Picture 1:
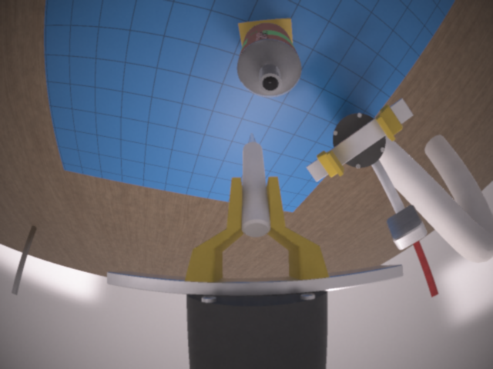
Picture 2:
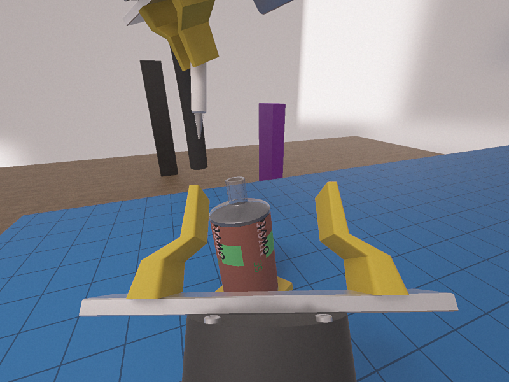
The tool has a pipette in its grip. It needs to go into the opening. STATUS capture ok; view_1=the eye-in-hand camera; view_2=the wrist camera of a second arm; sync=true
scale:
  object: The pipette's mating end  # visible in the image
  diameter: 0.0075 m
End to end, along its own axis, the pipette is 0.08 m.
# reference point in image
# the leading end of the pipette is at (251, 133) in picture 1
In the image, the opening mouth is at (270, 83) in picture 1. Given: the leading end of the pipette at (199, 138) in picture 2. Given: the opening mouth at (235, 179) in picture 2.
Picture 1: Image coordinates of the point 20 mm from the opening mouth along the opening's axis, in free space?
(271, 95)
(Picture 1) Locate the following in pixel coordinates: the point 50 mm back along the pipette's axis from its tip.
(254, 181)
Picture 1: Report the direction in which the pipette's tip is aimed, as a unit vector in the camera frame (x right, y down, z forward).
[0.00, -0.66, 0.75]
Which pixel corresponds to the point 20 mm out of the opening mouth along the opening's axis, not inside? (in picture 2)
(231, 156)
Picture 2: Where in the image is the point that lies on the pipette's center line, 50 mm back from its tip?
(198, 71)
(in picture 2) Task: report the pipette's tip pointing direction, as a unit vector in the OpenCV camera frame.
[-0.05, 0.97, 0.25]
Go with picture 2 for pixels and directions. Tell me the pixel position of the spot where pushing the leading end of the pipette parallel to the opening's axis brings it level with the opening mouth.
(207, 183)
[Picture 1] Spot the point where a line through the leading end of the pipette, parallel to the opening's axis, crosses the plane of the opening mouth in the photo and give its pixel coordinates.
(253, 105)
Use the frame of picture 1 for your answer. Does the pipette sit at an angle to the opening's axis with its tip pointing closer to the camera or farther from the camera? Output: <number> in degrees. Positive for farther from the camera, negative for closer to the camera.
9.5
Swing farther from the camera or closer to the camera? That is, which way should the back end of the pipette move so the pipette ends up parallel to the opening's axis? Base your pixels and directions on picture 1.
farther
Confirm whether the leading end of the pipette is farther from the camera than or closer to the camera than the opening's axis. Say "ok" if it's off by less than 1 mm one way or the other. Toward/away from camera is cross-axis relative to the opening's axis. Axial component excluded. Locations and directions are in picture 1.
farther
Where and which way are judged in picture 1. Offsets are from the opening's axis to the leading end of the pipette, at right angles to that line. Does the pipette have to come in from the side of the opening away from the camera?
Yes
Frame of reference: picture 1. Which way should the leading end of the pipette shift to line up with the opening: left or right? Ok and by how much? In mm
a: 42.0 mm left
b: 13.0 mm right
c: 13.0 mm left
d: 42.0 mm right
b
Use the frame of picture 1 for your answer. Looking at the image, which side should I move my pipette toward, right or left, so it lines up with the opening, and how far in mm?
Right, 13.0 mm
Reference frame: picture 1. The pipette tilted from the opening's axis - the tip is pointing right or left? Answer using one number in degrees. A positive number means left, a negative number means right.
3.8
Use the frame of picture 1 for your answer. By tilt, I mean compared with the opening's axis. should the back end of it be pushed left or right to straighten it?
left
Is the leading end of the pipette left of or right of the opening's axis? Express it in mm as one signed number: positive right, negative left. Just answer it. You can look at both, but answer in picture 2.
-23.8
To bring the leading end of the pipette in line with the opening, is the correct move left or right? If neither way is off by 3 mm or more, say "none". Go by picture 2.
right
